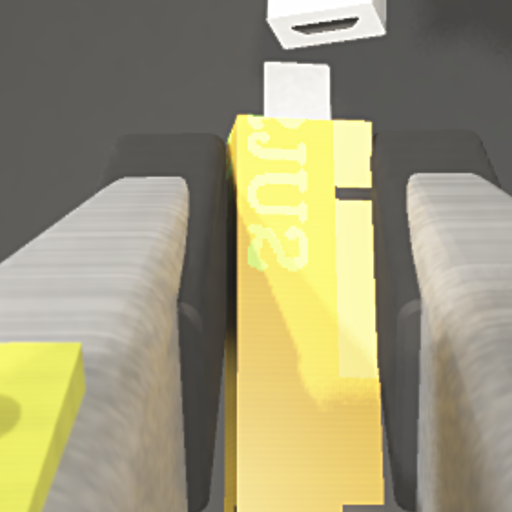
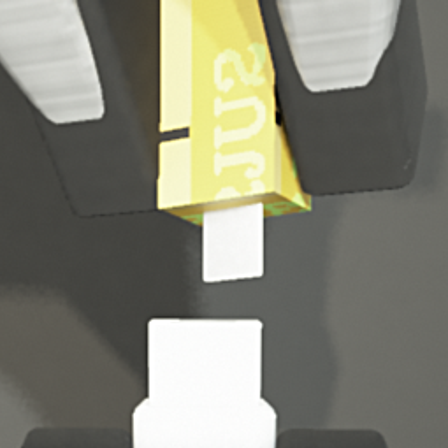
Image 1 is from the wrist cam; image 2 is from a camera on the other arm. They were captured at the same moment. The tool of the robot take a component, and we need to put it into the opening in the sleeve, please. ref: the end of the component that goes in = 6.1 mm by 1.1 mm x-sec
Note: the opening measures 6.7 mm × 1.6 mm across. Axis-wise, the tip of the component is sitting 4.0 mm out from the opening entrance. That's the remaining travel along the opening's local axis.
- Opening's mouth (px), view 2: [205, 321]
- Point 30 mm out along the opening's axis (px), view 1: [308, 327]
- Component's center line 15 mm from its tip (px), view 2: [235, 121]
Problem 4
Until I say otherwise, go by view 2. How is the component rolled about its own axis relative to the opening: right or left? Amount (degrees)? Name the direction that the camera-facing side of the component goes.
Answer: 30° left
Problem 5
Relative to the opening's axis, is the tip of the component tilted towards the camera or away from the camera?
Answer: Towards
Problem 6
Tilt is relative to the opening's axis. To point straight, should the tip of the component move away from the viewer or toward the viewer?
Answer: away
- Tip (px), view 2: [234, 279]
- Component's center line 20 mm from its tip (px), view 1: [298, 277]
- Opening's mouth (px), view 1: [326, 26]
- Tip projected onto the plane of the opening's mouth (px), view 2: [234, 321]
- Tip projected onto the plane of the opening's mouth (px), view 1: [298, 30]
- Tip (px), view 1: [295, 65]
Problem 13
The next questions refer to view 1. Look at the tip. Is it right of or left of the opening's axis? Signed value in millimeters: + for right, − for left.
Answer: -2.6
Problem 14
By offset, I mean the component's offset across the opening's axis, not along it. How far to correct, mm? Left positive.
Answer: -2.6 mm
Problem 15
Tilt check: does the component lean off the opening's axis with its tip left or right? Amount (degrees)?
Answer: 5° left
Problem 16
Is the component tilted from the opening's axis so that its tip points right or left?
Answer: Left
